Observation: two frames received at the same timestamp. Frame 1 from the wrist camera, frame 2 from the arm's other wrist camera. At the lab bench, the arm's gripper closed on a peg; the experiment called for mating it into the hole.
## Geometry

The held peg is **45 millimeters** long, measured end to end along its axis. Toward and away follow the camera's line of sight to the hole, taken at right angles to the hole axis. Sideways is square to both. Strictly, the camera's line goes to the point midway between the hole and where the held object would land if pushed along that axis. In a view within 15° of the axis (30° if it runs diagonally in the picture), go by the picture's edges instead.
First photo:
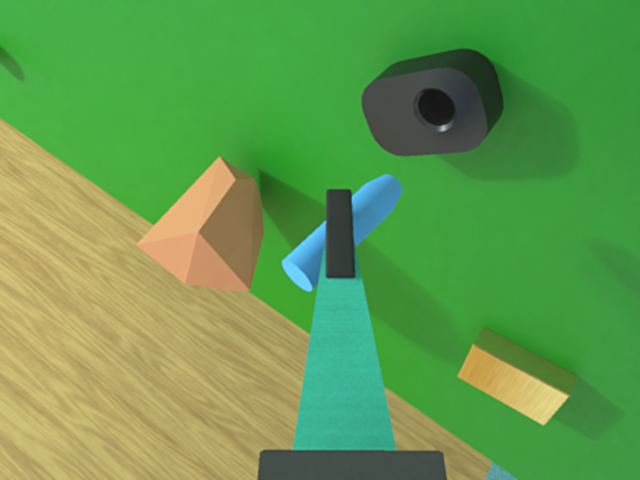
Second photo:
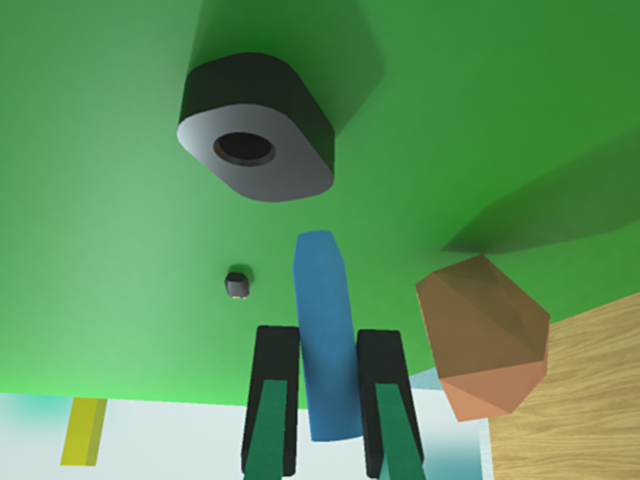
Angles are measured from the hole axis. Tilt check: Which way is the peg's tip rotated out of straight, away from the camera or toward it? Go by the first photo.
The tip is rotated 12° toward the camera.
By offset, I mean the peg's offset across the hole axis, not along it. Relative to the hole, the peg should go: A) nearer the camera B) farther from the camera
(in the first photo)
A
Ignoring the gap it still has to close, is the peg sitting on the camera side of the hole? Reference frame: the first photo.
No
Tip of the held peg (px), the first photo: (392, 184)
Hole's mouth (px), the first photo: (434, 110)
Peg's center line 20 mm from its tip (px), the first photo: (352, 222)
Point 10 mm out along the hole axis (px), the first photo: (420, 125)
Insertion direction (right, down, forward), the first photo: [0.55, -0.61, 0.57]
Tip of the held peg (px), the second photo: (314, 234)
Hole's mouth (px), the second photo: (244, 150)
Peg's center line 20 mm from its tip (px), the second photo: (324, 319)
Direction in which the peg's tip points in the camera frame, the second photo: [-0.12, -0.97, 0.23]
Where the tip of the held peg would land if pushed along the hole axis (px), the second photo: (317, 159)
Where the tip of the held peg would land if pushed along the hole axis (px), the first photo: (420, 152)
